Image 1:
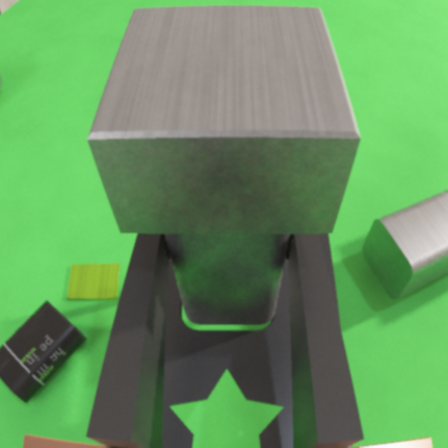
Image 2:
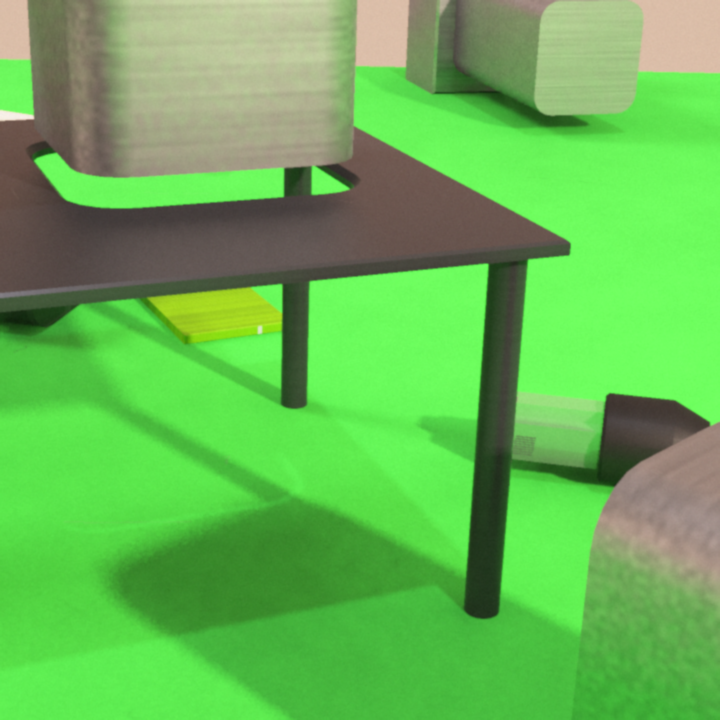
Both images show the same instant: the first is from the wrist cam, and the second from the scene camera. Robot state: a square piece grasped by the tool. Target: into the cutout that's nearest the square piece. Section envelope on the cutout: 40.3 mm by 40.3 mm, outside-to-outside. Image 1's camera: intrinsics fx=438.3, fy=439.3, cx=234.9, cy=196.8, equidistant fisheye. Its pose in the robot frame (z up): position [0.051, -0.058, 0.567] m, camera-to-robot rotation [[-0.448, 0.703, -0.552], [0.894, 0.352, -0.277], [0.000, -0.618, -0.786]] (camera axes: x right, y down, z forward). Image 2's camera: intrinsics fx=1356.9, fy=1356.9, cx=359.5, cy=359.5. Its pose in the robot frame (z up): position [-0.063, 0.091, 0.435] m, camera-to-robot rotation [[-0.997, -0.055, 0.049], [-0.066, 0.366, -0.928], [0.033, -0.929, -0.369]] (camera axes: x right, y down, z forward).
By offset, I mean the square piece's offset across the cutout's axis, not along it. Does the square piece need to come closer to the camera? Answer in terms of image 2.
No.

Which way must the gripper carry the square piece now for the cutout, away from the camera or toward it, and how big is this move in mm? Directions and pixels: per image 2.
Away from the camera, 1.1 mm.
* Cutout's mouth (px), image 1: (227, 287)
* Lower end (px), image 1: (229, 284)
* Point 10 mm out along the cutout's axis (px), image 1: (227, 277)
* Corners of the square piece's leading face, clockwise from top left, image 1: (188, 246), (271, 246), (275, 324), (183, 324)
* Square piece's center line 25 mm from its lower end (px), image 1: (229, 255)
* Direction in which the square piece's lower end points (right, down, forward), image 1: [0.00, 0.62, 0.79]
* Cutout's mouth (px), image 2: (188, 163)
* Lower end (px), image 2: (189, 139)
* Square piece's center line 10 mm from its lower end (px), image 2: (188, 68)
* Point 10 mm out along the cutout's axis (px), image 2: (187, 94)
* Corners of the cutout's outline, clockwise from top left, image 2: (23, 141), (273, 127), (371, 188), (79, 209)
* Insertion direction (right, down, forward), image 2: [-0.03, 0.93, 0.37]
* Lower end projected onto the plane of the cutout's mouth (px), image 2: (189, 165)
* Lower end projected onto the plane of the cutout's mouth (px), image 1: (229, 288)
